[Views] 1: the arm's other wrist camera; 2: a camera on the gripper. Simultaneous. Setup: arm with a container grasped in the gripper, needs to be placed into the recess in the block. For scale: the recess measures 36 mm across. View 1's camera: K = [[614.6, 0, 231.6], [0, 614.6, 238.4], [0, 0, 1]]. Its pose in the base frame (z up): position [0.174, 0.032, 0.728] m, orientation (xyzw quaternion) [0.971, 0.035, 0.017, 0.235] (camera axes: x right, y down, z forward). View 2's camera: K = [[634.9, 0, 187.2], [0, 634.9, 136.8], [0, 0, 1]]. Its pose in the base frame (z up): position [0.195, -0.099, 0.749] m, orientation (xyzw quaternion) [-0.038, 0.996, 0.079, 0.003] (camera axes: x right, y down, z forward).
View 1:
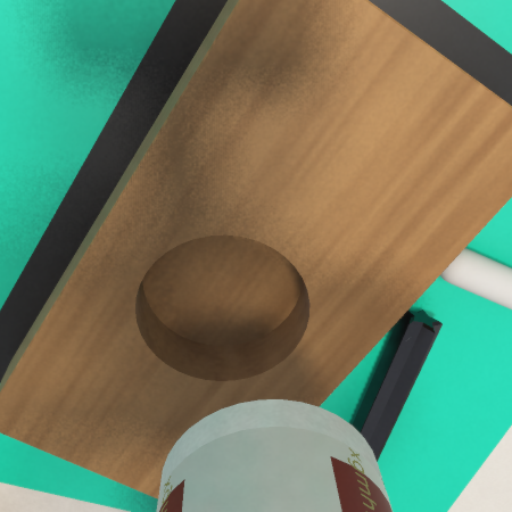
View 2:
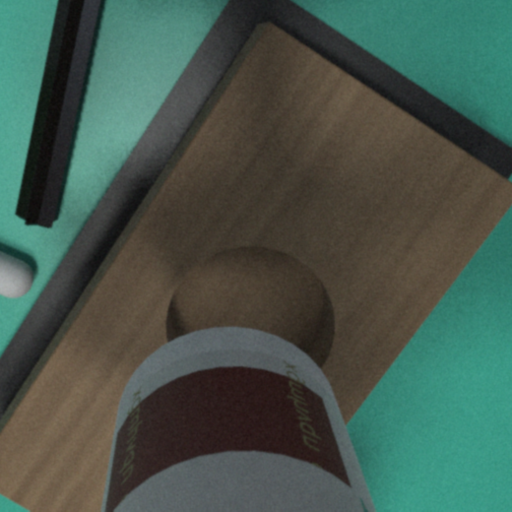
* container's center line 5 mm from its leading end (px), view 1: (271, 504)
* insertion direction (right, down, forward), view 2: [0.01, -0.16, 0.99]
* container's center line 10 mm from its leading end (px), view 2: (231, 466)
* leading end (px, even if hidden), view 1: (269, 479)
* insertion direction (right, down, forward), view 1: [-0.02, -0.46, 0.89]
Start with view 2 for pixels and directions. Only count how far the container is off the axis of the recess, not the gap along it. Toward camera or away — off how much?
5 mm toward the camera.
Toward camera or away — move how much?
5 mm away from the camera.
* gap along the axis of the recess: 39 mm
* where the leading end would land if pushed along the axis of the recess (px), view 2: (217, 308)
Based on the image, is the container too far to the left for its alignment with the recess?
Yes
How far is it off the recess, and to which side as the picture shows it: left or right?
6 mm to the left
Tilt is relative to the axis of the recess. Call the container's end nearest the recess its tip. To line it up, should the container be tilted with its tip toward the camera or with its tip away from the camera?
Tilt it 4.4° with its tip away from the camera.
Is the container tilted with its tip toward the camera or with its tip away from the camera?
It's tilted 4.4° with its tip toward the camera.
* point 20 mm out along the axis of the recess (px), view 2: (259, 377)
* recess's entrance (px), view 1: (222, 312)
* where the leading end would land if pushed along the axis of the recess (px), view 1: (256, 329)
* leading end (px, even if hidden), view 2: (226, 418)
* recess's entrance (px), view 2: (250, 327)
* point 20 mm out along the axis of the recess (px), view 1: (223, 376)
